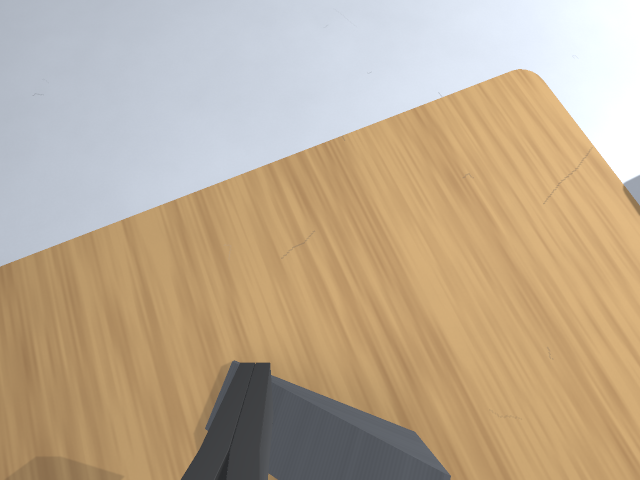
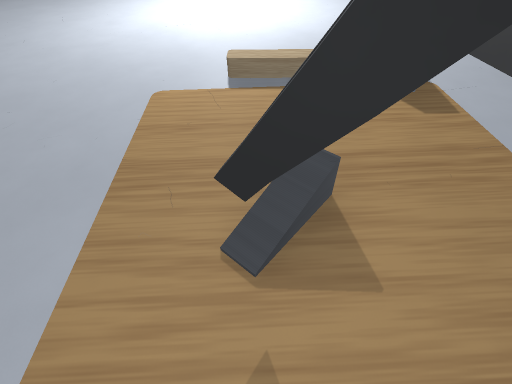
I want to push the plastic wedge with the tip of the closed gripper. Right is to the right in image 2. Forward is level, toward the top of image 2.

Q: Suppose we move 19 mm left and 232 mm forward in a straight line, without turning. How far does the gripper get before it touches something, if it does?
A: All the way
